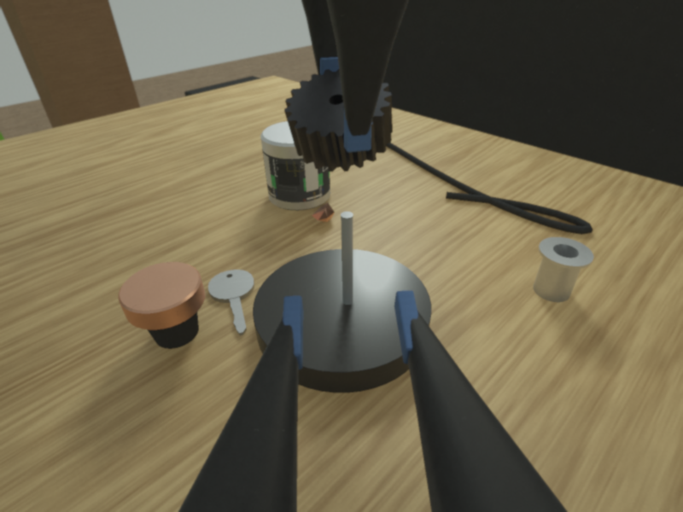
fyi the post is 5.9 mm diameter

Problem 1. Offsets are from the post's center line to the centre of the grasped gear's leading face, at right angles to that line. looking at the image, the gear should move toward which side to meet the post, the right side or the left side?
the right side
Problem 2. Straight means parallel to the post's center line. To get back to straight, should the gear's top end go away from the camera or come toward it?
Away
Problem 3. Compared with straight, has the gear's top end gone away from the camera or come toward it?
Toward
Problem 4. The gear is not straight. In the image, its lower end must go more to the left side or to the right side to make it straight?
left
